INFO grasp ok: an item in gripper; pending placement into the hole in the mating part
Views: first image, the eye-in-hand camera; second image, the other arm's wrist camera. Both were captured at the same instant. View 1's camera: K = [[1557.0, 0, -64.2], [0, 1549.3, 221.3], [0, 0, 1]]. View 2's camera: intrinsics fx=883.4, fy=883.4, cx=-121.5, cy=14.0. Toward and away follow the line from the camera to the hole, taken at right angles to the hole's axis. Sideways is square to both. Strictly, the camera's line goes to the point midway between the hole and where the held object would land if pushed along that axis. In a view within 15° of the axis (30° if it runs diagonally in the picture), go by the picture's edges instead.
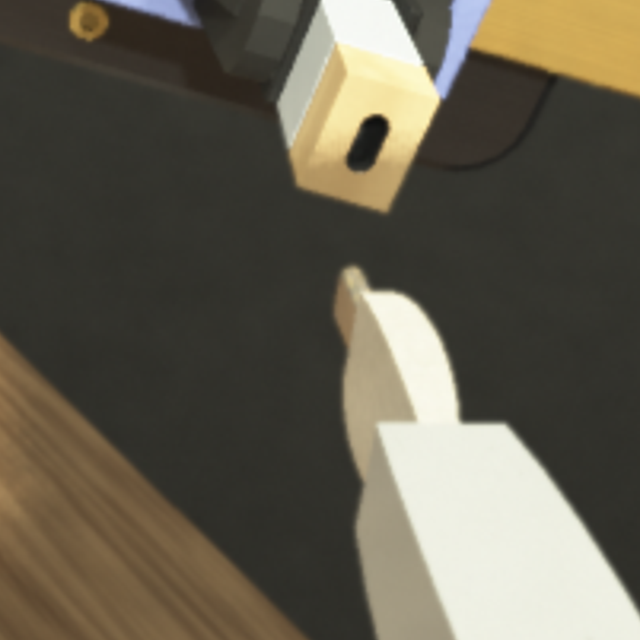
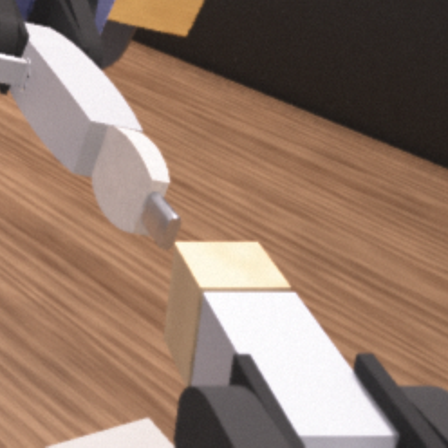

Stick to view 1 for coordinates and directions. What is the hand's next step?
Tilt the item's tail end 4° to the left and 4° toward the viewer, pivoting on its tip. Roll it 14° clockwise, as seen from its tail end. Move the item 4.8 mm to the right and 2.4 mm toward the viewer. Then guide it straight in.
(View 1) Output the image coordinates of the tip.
(347, 293)
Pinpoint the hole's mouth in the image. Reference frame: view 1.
(367, 143)
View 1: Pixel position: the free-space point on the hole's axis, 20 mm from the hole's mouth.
(411, 264)
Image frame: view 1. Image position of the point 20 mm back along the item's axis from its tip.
(424, 468)
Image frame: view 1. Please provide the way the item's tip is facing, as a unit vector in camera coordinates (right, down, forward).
[0.00, -0.49, 0.87]
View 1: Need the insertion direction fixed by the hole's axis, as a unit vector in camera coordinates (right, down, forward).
[0.09, -0.46, 0.88]
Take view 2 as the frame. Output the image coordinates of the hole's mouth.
(209, 291)
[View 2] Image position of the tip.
(170, 234)
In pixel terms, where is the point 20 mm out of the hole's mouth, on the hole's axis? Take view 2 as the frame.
(148, 185)
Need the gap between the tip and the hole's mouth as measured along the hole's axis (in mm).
17.5
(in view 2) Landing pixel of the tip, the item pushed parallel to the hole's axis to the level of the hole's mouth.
(228, 334)
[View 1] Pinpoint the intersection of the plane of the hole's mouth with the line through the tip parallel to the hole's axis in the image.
(317, 186)
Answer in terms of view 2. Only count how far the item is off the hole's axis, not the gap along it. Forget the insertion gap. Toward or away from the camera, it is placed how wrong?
Too far away from the camera
